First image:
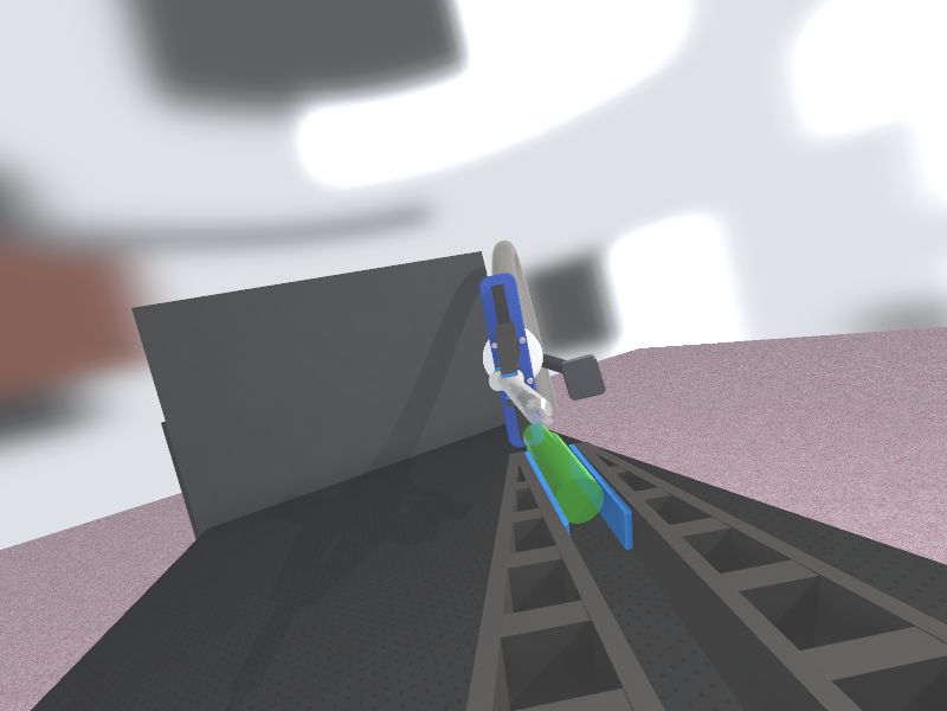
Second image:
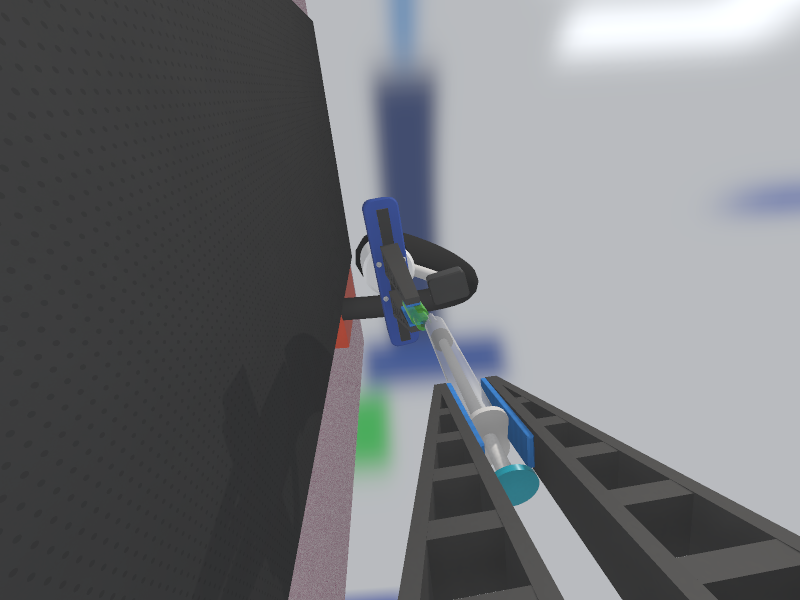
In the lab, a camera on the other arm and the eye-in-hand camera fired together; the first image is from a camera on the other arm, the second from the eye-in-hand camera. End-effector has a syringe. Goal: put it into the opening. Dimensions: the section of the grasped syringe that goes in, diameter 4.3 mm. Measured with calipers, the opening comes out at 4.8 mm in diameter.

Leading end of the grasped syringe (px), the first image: (548, 420)
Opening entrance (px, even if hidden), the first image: (536, 435)
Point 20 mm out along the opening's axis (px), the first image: (523, 415)
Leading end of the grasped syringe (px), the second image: (430, 315)
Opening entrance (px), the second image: (424, 323)
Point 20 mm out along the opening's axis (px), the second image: (433, 339)
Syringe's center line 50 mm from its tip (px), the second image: (453, 363)
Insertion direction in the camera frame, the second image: [-0.18, -0.34, 0.92]
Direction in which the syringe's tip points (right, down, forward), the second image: [-0.10, -0.36, 0.93]
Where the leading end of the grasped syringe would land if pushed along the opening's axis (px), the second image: (429, 314)
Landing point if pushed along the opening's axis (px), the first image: (549, 422)

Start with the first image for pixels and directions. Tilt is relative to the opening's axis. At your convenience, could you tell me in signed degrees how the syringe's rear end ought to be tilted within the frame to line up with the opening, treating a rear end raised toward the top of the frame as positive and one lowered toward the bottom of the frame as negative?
+5°

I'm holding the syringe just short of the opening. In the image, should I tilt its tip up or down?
Down

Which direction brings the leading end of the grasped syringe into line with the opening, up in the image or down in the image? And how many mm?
Down, 5 mm
